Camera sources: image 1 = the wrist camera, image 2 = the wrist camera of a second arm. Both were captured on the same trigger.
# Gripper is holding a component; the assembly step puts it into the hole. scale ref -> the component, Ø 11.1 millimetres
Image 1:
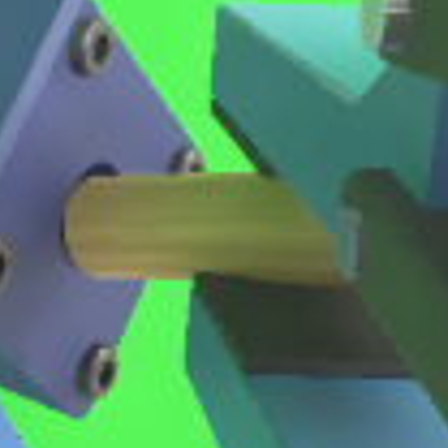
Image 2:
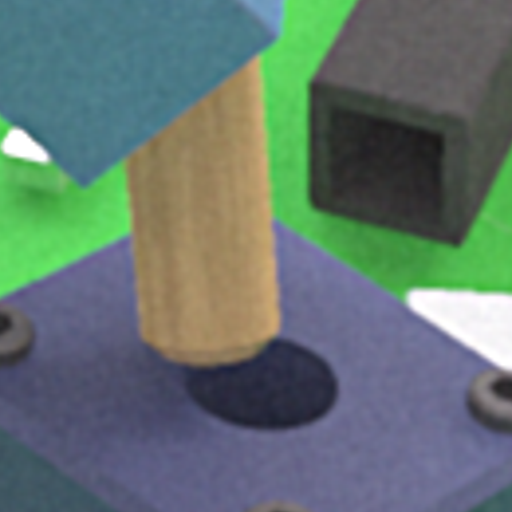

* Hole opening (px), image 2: x=261, y=381
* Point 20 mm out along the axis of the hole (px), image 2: x=284, y=172
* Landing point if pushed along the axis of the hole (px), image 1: x=72, y=221

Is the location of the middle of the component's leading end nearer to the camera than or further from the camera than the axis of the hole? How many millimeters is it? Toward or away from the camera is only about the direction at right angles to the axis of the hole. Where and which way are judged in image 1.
Nearer, 4.0 mm

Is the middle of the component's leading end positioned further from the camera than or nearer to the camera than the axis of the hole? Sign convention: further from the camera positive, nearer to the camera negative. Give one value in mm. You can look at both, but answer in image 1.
-4.0
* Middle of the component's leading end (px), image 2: x=212, y=348
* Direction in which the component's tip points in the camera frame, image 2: [0.03, 0.89, 0.46]
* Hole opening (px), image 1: x=91, y=215

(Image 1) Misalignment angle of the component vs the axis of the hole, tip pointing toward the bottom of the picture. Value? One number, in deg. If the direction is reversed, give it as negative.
12.8

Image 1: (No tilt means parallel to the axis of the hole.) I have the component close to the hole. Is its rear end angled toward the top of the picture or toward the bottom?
Top
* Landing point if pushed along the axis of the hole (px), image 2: x=210, y=371
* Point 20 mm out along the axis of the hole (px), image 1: x=254, y=266
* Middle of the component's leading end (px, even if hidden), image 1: x=89, y=226

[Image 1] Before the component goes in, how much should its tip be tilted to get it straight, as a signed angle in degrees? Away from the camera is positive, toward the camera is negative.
-17.7°
